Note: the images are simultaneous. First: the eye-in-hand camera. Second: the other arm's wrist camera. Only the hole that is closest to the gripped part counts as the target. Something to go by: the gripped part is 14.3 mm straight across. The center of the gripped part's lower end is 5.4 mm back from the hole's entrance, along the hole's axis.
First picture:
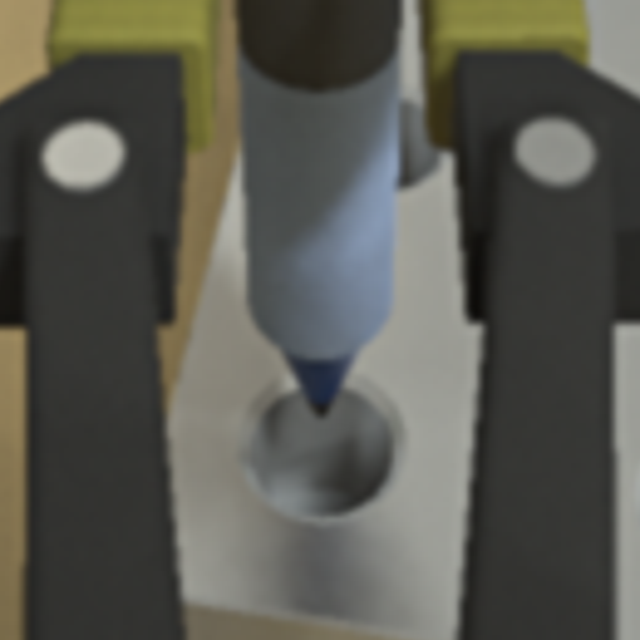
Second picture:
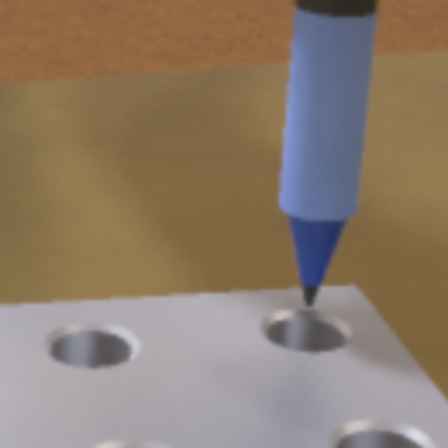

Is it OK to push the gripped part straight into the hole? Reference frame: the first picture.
Yes. It's lined up and straight, so guide it straight in.
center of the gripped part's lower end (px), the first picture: (320, 412)
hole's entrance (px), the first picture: (322, 442)
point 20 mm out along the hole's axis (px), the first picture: (322, 327)
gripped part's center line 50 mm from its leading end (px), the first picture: (319, 87)
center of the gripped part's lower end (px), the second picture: (308, 304)
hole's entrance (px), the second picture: (305, 330)
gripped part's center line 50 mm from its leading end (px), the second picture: (332, 49)
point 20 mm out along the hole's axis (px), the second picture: (314, 234)
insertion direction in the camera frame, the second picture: [-0.05, 0.93, 0.38]
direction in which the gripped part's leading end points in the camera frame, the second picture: [-0.05, 0.93, 0.37]
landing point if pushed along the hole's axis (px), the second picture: (306, 329)
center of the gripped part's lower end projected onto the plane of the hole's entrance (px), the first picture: (320, 442)
